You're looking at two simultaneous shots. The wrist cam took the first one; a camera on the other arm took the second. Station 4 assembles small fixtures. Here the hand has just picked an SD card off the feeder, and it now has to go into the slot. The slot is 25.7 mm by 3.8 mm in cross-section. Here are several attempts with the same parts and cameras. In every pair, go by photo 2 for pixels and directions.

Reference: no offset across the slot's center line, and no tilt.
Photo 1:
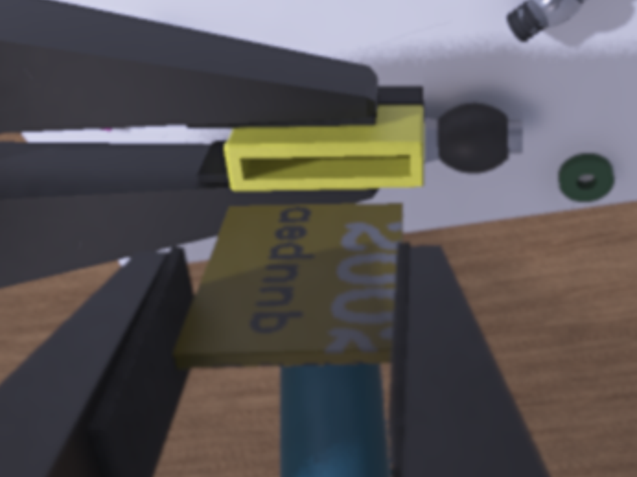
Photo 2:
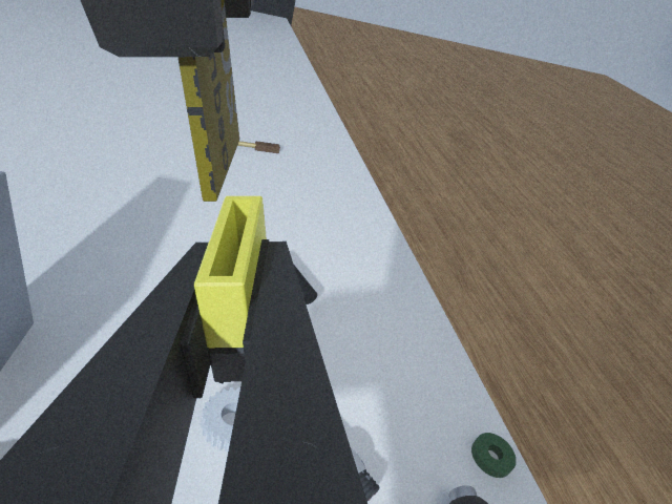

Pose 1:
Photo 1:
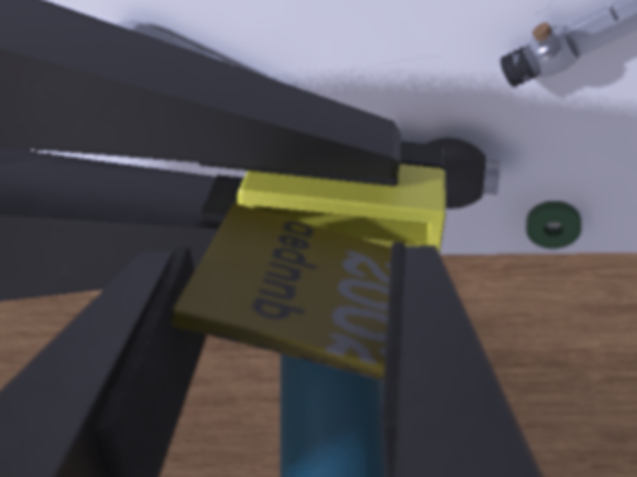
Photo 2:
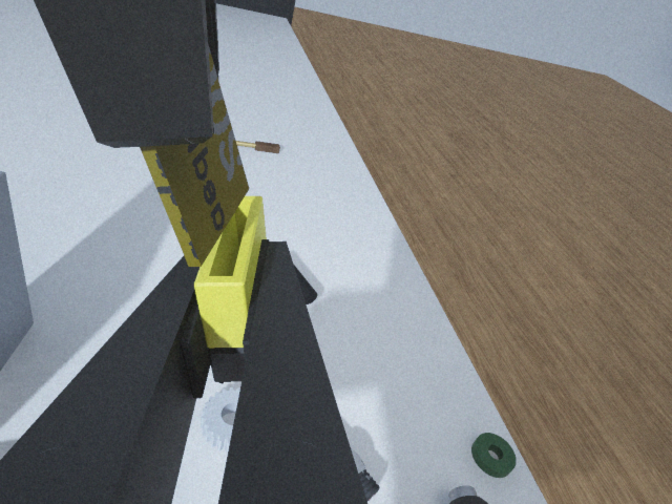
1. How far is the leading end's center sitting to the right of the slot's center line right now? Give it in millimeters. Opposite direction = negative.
-1
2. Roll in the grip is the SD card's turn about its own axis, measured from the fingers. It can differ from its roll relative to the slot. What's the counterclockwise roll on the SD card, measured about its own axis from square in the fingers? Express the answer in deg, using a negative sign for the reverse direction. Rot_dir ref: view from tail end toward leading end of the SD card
-19
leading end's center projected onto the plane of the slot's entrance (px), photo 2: (225, 243)

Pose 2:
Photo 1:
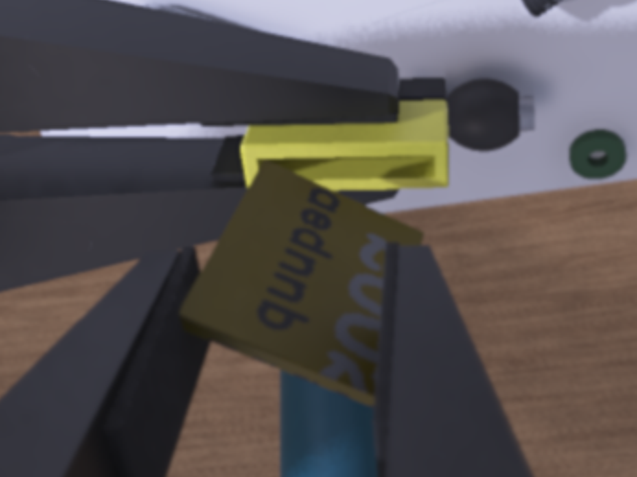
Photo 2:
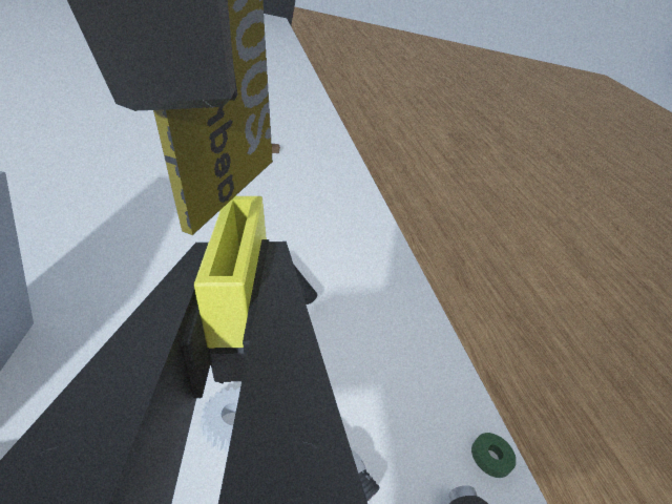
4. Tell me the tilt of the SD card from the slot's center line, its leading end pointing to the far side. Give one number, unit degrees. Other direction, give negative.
8
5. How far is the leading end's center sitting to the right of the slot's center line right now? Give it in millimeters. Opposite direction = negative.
1
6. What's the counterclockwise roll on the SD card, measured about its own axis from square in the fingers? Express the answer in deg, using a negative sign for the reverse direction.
-26
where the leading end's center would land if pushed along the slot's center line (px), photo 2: (236, 232)

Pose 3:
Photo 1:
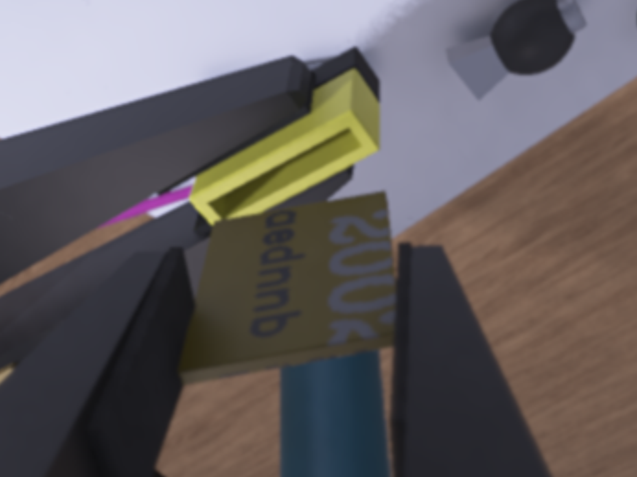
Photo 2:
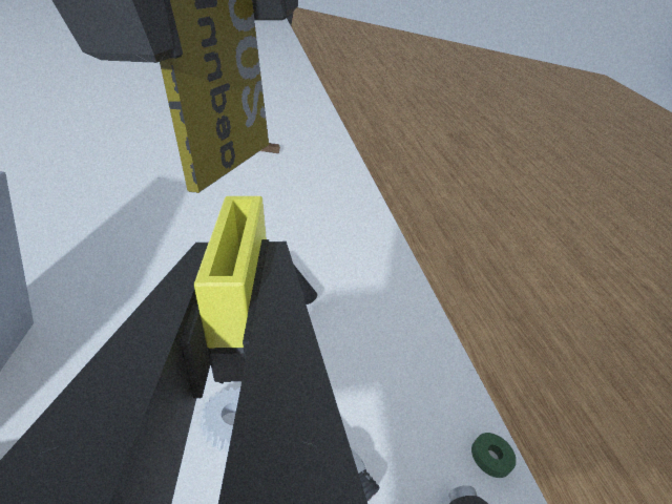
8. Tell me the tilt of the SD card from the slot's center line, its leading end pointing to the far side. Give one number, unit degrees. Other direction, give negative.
-5
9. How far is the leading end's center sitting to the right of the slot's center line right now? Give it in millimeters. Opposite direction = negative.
2
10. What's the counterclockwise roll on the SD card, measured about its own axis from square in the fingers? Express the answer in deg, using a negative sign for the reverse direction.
8
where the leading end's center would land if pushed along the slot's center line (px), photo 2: (240, 222)

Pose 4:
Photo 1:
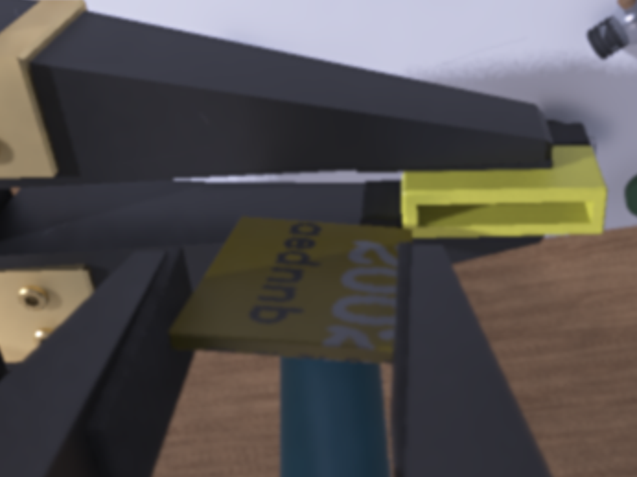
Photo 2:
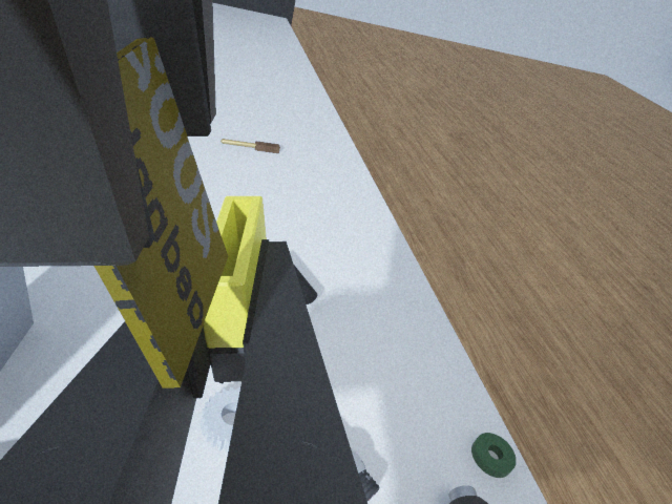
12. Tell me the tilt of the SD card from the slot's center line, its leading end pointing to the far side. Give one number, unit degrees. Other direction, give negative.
1
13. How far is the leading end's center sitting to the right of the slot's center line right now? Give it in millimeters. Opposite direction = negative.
-7
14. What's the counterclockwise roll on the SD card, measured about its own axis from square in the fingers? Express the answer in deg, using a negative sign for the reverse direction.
-5
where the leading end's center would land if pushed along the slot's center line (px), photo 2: (204, 331)

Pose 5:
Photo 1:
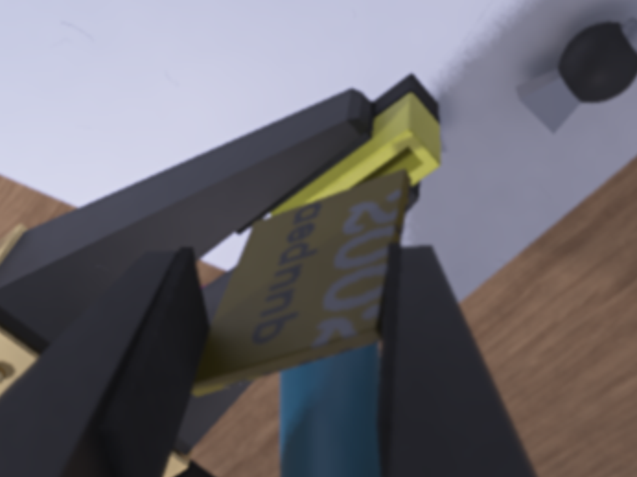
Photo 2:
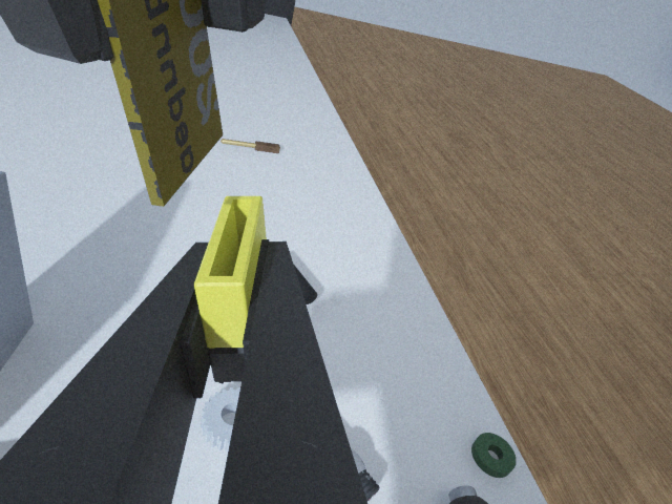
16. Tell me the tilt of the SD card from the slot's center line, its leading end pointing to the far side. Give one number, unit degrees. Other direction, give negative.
6
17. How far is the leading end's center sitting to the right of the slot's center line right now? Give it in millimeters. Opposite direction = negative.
-5
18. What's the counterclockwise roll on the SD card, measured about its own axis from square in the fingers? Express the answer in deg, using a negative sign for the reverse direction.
24
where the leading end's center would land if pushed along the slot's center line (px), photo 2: (201, 225)
